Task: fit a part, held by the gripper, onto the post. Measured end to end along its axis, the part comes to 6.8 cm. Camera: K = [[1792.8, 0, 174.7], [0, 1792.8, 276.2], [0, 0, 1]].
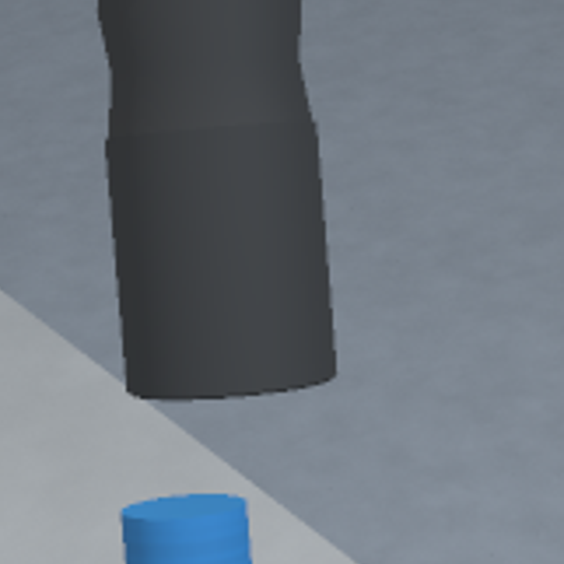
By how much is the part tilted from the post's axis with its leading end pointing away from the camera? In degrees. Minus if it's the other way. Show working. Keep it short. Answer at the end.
If it were straight, the part would be seen about 83° from end-on
It's seen about 83° from end-on
Its back end leans 83 - 83 = 0°
Answer: 0

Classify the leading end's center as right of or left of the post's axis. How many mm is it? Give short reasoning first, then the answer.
Leading end at x=231, y=385, post at x=183, y=506
Gap along the axis ≈ 9.1 mm
Pushed straight on, it lands at x=241, y=493
Its miss has a component of 58.3 px right
Scale that way ≈ 12.16 px/mm
Offset = 58.3 / 12.16 = 4.8 mm
Answer: 4.8 mm right

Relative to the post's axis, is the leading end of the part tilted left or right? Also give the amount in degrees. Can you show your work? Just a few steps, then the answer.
Leading end at x=231, y=385
30 mm back along its center line: x=201, y=22
If it were straight, that would be at x=201, y=22
The difference has a component of 0.0 px right
At about 12.19 px/mm, that's 0.0 / 12.19 = 0.0 mm
Its back end leans asin(0.0 / 30) = 0° that way
Answer: 0°

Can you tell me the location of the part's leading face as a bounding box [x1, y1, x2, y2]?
[127, 370, 337, 401]

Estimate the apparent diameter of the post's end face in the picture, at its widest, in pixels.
126

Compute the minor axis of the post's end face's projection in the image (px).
23

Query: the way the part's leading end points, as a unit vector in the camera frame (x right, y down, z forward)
[0.09, 0.99, 0.06]

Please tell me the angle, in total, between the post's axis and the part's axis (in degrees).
0
